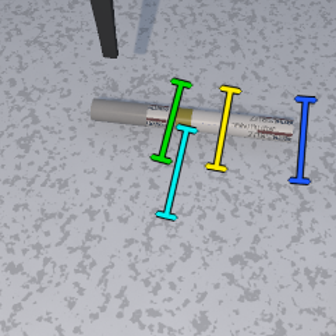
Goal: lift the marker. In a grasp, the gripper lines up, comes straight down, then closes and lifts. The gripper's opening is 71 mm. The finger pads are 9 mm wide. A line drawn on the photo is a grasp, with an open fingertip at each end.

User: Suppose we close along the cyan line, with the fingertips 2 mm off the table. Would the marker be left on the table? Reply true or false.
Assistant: true
